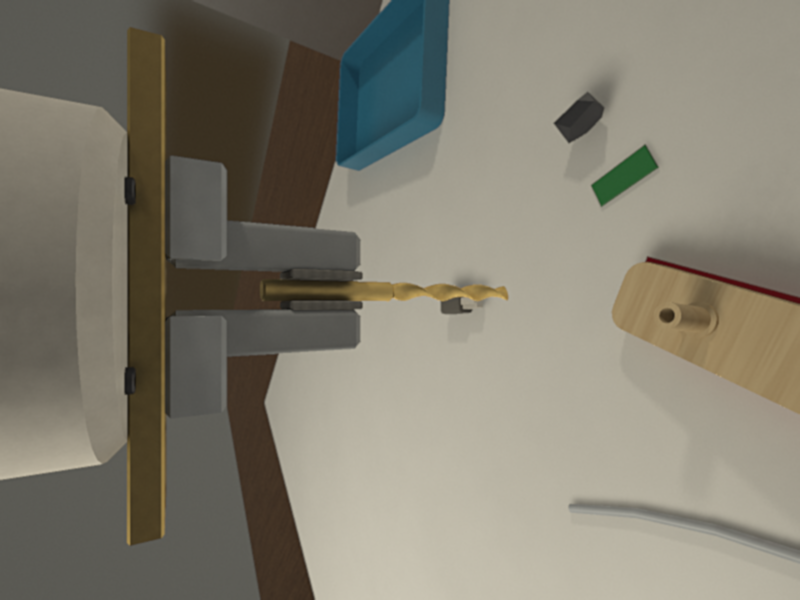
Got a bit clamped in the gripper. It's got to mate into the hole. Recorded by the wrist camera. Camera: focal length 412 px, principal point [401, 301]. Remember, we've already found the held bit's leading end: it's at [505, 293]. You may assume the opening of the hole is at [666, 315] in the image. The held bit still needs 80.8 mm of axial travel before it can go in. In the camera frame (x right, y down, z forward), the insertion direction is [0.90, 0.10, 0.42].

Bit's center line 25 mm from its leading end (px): [441, 292]
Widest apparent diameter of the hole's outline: 16 px
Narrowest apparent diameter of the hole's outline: 16 px
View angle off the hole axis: 32°
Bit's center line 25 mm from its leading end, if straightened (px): [439, 284]
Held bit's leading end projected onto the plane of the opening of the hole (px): [661, 314]
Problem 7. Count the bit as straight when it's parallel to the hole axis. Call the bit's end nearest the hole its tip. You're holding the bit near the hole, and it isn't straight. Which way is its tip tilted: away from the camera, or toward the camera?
away
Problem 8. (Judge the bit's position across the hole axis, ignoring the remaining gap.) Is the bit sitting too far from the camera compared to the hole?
Yes
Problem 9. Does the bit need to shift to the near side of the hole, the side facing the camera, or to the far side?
near
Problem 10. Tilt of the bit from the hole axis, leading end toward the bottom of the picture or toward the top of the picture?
Up
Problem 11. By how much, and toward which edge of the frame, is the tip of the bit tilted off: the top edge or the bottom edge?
5° toward the top edge
